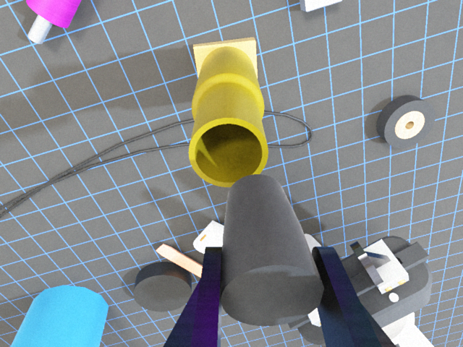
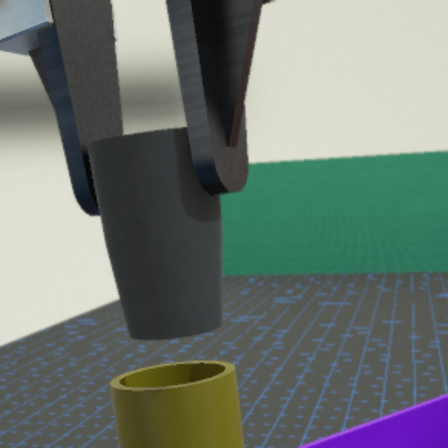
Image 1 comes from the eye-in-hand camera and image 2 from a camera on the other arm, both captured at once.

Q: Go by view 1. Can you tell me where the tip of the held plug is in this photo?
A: (255, 197)
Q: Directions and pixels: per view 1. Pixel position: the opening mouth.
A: (228, 154)
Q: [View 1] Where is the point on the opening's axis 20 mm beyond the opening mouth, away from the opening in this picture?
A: (228, 187)
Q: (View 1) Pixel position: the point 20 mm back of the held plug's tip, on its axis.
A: (263, 241)
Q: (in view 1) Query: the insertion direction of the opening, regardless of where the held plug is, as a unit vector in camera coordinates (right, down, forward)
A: [-0.01, -0.54, 0.84]
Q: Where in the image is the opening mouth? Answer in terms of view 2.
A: (172, 374)
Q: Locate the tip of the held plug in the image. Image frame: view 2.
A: (175, 329)
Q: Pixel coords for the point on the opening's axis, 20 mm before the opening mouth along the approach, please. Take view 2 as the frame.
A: (160, 285)
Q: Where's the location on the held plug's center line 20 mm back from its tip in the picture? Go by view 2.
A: (163, 230)
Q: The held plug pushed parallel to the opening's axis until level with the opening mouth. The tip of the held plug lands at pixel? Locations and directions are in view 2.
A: (183, 385)
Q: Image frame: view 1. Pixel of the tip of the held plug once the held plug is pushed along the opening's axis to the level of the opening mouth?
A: (253, 177)
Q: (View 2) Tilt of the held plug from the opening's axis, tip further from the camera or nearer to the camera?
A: Further
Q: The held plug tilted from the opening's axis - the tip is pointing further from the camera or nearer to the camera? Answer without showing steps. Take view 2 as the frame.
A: Further
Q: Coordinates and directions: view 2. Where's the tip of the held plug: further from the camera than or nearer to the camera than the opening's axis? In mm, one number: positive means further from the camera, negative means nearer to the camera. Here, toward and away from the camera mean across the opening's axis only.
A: -13
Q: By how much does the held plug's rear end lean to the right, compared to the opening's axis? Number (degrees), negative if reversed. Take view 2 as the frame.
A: +0.2
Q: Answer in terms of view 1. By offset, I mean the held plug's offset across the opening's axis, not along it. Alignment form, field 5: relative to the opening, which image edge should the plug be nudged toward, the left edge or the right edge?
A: Left edge
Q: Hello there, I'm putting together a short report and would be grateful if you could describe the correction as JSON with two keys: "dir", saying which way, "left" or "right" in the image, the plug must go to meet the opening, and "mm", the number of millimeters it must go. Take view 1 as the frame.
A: {"dir": "left", "mm": 8}
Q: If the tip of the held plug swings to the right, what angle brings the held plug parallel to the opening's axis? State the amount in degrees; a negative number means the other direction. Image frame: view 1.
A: +1.5
